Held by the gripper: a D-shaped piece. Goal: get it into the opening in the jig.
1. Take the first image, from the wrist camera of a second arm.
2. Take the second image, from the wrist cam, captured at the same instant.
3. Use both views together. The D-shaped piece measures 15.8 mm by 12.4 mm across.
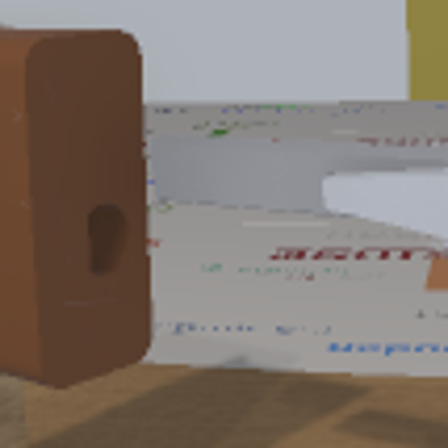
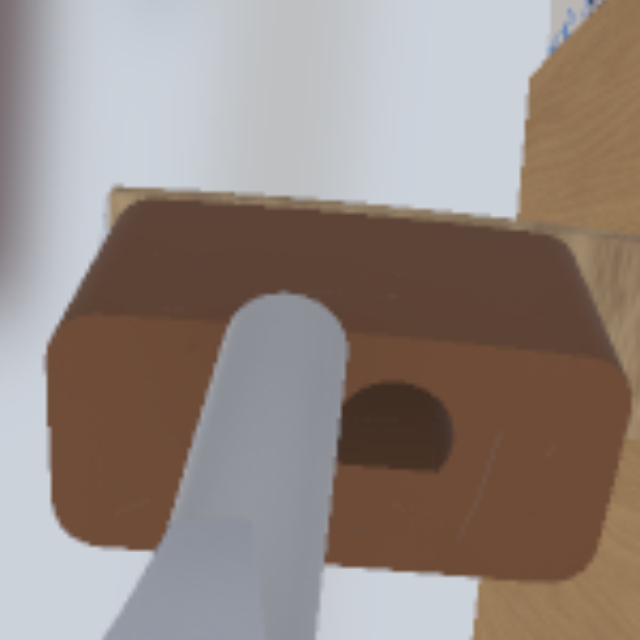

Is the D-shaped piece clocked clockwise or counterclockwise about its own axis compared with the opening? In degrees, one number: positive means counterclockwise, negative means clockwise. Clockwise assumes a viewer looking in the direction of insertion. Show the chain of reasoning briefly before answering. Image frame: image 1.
Across its tip, its midline runs from (161, 135) to (169, 199)
Matched to the opening, that would run from (163, 134) to (167, 200)
So it's rolled about 5° counterclockwise
So: 5
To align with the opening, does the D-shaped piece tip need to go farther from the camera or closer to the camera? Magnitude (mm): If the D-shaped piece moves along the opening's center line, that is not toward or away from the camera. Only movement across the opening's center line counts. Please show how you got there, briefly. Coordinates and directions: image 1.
Image 1: tip at (165, 167), opening at (104, 239)
Image 2: tip at (285, 349), opening at (392, 436)
Let g be the gap along the axis, d the offset away from image 1's camera, and s the offset downward in image 1
s ≈ -18.7 mm
In image 1 it looks 11.6 mm out along the axis: 0.72 g + 0.69 d + 0.03 s = 11.6
In image 2 it looks -11.8 mm out along the axis: 0.49 g - 0.81 d + 0.34 s = -11.8
Solving: g = 6.6 mm, d = 10.7 mm
So: Closer, 10.7 mm
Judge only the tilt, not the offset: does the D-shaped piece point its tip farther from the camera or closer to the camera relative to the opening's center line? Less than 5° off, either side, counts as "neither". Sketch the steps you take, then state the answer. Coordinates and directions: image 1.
If it were straight, the D-shaped piece would be seen about 48° from end-on
It's seen about 45° from end-on
Its rear end leans 48 - 45 = 3° closer to the camera, so its tip points farther from the camera
So: neither
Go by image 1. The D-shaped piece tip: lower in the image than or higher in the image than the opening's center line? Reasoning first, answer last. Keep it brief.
Tip at (165, 167), opening at (104, 239)
Gap along the axis ≈ 6.5 mm
Pushed straight in, it lands at (145, 165)
Its miss has a component of 78.8 px up in the image
Scale that way ≈ 4.22 px/mm
Offset = 78.8 / 4.22 = 18.7 mm
So: Higher
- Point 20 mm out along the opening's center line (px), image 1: (168, 249)
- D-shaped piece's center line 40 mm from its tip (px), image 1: (295, 176)
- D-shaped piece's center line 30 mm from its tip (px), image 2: (259, 479)
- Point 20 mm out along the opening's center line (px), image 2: (395, 514)
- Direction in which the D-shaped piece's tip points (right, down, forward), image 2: [0.06, -0.63, 0.77]
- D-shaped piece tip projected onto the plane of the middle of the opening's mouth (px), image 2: (288, 328)
